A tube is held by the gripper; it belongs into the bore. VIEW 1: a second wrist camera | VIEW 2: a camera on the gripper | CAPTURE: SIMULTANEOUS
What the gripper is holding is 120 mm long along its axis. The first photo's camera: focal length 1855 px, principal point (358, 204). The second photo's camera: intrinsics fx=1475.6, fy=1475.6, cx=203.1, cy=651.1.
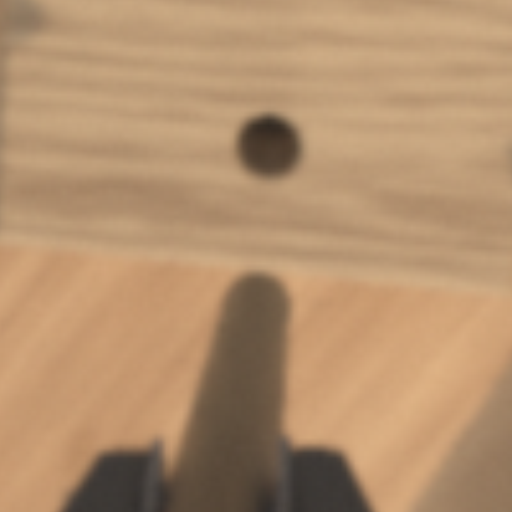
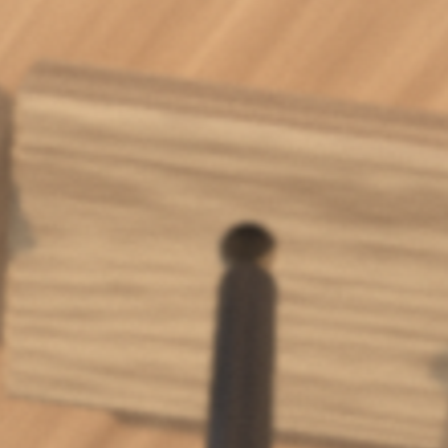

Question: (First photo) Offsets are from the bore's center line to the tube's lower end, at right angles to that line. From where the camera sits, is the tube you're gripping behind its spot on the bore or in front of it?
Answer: Behind
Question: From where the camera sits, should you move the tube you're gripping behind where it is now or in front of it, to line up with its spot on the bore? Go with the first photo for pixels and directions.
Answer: In front
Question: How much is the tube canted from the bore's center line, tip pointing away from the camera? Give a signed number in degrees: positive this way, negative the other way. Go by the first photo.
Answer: 13
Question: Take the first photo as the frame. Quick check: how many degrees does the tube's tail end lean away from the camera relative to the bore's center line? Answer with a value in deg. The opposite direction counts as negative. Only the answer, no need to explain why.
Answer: -13
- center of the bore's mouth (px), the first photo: (268, 146)
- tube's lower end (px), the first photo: (257, 305)
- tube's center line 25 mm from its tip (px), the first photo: (251, 338)
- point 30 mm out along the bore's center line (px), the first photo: (262, 212)
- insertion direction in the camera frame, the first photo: [-0.02, -0.32, 0.95]
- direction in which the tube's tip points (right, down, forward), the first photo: [-0.03, -0.10, 0.99]
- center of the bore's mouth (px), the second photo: (248, 252)
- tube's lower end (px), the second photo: (247, 290)
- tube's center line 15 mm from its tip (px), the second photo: (243, 354)
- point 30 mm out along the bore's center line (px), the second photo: (244, 320)
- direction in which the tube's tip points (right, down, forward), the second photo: [0.05, -0.73, 0.68]
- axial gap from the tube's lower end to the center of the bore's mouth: 40.8 mm
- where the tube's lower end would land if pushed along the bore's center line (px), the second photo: (252, 200)
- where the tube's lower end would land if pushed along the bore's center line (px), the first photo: (266, 202)
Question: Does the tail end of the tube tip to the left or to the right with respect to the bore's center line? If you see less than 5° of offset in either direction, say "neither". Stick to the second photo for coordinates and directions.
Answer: neither
